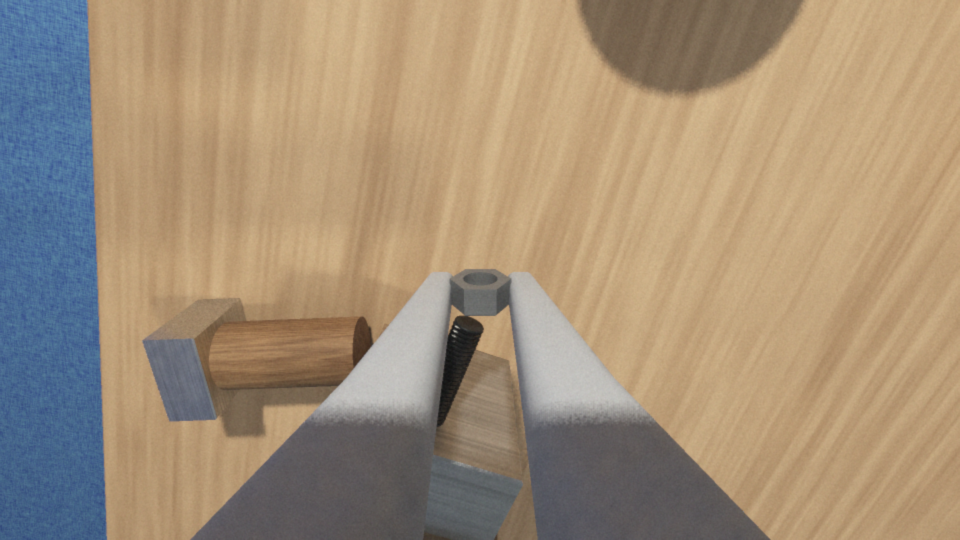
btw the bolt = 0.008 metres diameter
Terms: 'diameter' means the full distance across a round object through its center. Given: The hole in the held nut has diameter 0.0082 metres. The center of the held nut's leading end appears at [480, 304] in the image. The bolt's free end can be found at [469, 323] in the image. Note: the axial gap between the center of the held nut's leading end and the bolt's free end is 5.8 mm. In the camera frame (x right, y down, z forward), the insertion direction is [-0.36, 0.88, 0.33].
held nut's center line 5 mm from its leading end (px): [480, 285]
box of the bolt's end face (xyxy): [455, 314, 484, 332]
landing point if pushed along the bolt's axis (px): [472, 324]
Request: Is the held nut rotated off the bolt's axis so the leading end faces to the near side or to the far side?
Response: far side
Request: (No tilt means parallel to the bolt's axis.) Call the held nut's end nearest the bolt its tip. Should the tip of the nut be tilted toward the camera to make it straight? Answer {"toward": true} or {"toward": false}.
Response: {"toward": true}
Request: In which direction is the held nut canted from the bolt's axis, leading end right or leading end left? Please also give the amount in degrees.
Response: right, 20.4 deg
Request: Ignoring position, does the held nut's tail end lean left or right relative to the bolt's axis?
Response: left
